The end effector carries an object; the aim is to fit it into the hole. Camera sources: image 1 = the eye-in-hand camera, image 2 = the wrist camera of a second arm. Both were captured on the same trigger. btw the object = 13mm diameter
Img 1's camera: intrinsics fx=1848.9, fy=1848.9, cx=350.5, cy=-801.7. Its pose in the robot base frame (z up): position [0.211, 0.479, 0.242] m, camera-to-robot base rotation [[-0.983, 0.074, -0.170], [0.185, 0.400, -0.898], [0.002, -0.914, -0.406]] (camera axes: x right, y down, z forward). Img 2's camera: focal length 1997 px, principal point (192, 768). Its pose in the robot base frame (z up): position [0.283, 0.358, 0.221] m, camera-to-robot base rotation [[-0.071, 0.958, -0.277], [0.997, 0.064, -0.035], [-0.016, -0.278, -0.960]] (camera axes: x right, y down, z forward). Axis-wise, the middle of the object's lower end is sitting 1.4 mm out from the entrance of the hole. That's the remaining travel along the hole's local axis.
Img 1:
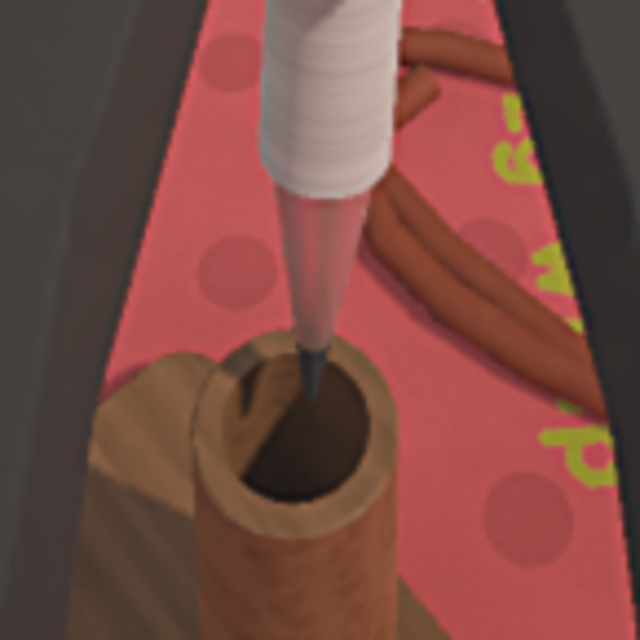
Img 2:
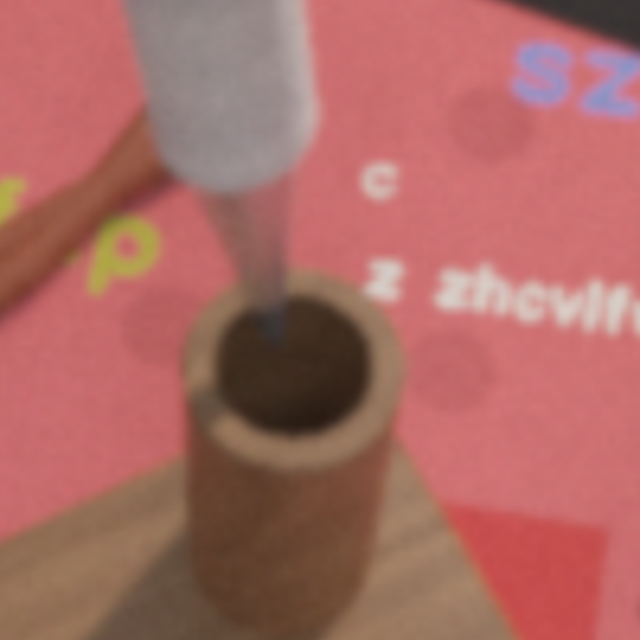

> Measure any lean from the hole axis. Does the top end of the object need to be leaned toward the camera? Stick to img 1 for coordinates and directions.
Yes
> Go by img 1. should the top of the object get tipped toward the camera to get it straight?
yes
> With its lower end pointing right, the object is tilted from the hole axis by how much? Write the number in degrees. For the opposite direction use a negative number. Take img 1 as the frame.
-3
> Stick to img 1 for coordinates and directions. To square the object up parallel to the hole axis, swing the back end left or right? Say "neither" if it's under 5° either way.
neither
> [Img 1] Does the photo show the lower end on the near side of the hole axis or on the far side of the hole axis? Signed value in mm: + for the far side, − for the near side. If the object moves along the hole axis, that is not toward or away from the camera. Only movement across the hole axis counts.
2
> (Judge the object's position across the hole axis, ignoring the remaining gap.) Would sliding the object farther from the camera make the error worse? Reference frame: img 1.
Yes
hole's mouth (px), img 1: (295, 425)
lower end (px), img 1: (310, 394)
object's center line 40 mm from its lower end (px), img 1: (328, 70)
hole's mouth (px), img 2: (293, 365)
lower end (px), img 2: (274, 339)
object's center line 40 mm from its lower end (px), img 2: (220, 44)
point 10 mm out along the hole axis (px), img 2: (297, 312)
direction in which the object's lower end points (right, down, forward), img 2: [0.14, 0.35, 0.92]
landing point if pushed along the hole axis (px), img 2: (274, 346)
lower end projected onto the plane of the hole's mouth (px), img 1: (310, 403)
